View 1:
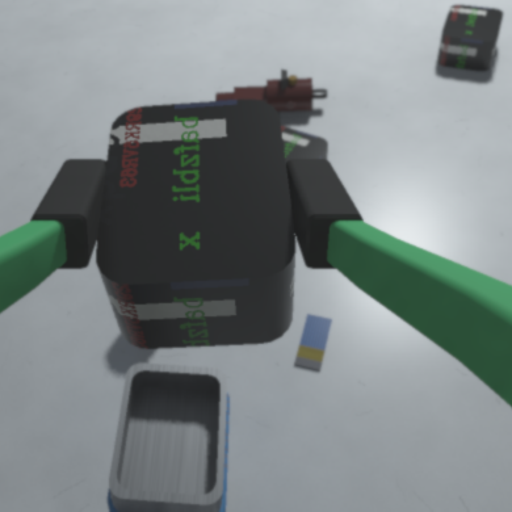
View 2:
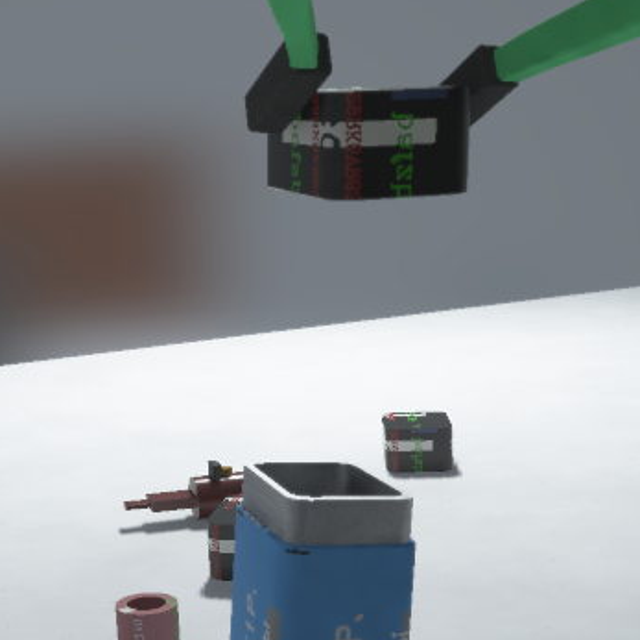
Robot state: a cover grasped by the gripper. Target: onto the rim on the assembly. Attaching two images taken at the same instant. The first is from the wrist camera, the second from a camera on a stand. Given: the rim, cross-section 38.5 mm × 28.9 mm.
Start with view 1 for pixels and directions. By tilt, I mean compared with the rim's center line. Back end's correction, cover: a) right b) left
a
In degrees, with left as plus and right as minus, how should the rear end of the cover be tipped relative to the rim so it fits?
-6°
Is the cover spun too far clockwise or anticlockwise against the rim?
anticlockwise
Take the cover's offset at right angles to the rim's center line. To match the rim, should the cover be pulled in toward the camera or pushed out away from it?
Pulled in
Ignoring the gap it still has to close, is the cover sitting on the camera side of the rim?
No
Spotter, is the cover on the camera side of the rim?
No
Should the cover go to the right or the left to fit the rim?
It should go to the left.
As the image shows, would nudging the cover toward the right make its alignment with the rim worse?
Yes
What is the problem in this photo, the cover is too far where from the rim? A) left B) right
B
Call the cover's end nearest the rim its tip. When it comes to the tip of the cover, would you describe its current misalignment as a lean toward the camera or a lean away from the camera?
Away
